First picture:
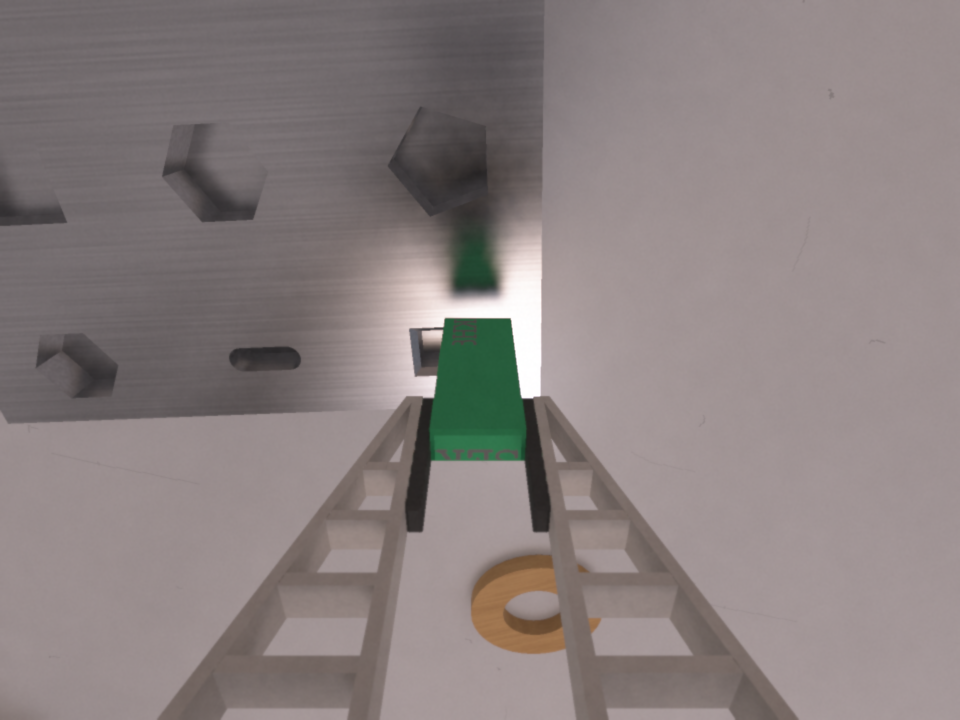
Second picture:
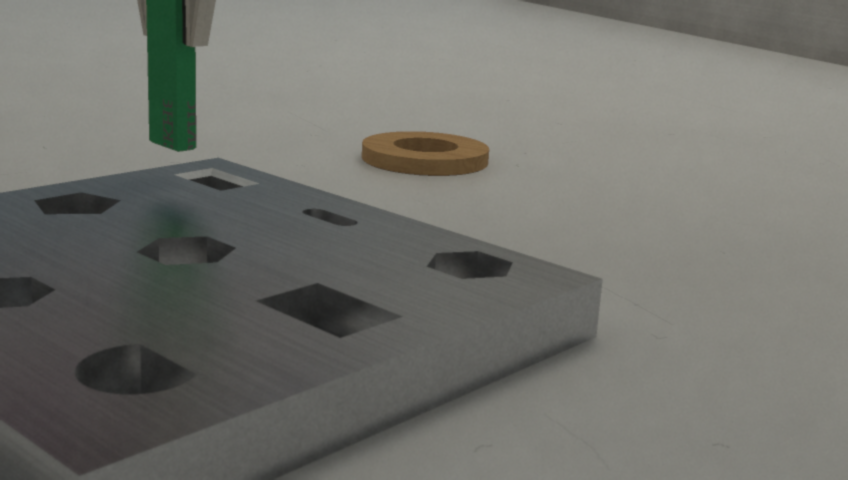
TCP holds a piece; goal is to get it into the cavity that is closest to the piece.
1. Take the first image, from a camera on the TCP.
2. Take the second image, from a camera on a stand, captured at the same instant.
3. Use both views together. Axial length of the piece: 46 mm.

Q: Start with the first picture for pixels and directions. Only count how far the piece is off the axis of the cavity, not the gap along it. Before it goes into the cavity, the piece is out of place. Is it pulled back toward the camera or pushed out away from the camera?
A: Pulled back

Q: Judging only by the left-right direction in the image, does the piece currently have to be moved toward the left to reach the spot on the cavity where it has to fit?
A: Yes

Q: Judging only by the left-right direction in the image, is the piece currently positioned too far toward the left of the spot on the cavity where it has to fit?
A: No

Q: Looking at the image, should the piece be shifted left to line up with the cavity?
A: Yes

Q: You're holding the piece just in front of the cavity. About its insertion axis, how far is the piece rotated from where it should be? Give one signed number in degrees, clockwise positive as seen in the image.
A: +3°

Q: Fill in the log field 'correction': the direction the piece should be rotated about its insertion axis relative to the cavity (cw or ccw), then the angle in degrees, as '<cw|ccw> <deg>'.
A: ccw 3

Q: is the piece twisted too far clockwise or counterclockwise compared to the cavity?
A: clockwise
